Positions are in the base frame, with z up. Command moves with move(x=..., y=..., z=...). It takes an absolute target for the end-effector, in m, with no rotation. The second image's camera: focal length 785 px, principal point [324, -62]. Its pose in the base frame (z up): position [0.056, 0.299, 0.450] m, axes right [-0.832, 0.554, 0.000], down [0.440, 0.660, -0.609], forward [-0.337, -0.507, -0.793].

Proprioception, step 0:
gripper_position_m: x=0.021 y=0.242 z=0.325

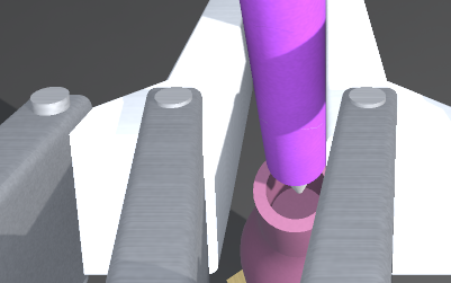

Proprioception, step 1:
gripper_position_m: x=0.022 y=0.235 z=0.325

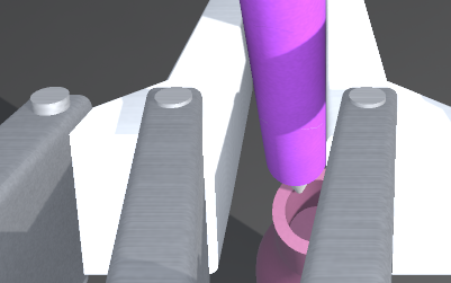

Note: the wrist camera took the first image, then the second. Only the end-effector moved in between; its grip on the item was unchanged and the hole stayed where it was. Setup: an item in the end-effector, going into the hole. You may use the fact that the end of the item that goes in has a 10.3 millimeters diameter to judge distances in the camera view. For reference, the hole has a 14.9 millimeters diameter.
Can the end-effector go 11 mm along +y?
move(x=0.022, y=0.246, z=0.325)
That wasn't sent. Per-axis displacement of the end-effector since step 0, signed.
x=0.001 y=-0.007 z=0.000
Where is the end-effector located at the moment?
x=0.022 y=0.235 z=0.325
